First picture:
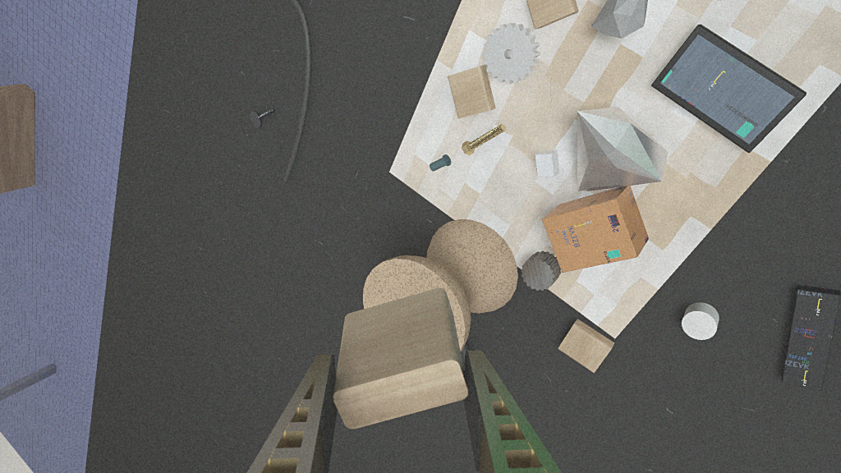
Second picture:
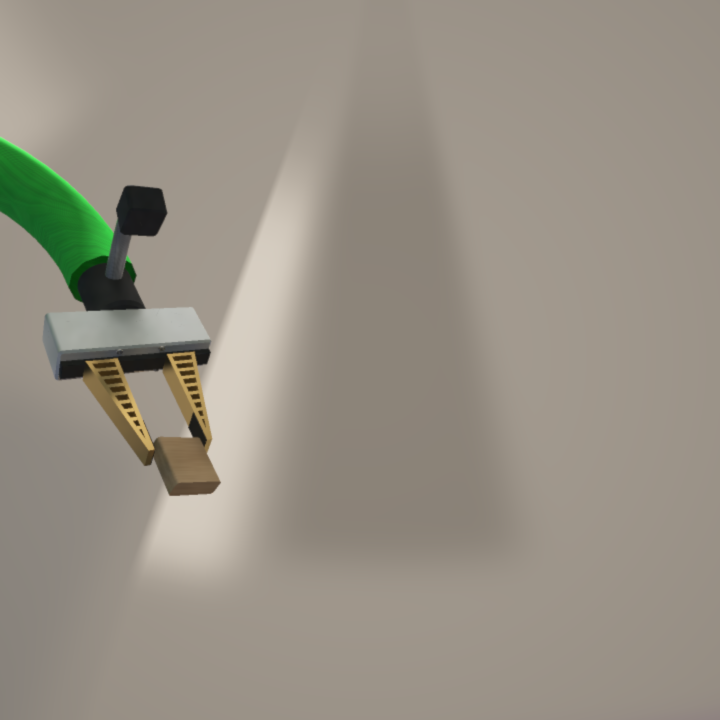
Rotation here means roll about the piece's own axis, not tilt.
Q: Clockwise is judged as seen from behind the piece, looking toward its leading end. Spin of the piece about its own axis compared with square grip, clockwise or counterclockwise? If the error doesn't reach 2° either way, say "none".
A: counterclockwise
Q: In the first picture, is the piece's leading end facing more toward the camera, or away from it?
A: away
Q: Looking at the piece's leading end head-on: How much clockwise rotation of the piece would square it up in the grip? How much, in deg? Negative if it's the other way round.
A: -17
